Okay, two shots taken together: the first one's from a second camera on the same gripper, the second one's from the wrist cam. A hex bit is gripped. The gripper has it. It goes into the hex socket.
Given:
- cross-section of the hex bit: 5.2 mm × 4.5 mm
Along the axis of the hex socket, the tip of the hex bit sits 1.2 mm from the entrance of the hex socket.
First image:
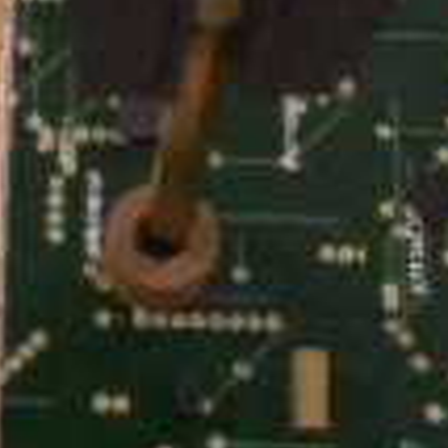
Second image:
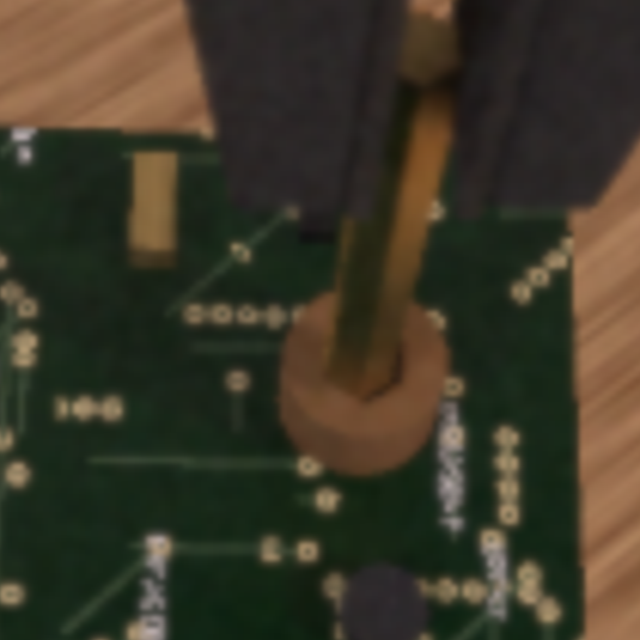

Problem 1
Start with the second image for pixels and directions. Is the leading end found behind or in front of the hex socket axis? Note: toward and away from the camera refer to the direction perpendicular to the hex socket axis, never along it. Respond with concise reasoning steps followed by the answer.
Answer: The second image: leading end at (357, 367), hex socket at (365, 360)
The first image: leading end at (170, 220), hex socket at (162, 235)
Let g be the gap along the axis, d the offset away from the second image's camera, and s the offset to the right in the second image
s ≈ -0.5 mm
In the second image it looks -0.6 mm out along the axis: 0.41 g + 0.91 d = -0.6
In the first image it looks 1.6 mm out along the axis: 0.37 g - 0.93 d = 1.6
Solving: g = 1.3 mm, d = -1.2 mm
Final answer: In front
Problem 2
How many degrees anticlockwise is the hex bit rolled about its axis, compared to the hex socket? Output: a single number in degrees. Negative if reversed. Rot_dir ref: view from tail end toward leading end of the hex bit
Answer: 2
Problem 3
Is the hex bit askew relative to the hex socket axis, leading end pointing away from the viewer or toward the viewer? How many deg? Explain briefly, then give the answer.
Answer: Leading end at (357, 367)
30 mm back along its center line: (398, 159)
If it were straight, that would be at (399, 153)
The difference has a component of 6.2 px toward the viewer
At about 15.58 px/mm, that's 6.2 / 15.58 = 0.4 mm
Its tail end leans asin(0.4 / 30) = 1° that way, so its leading end points away from the viewer
Final answer: 1 degree away
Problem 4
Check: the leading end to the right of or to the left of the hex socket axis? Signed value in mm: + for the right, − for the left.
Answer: -0.5
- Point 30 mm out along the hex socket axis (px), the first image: (188, 103)
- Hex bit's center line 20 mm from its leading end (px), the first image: (188, 133)
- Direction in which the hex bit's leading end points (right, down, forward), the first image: [0.00, 0.35, 0.94]
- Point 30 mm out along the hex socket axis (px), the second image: (409, 147)
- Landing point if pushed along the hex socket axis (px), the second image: (355, 374)
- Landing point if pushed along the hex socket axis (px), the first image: (169, 224)
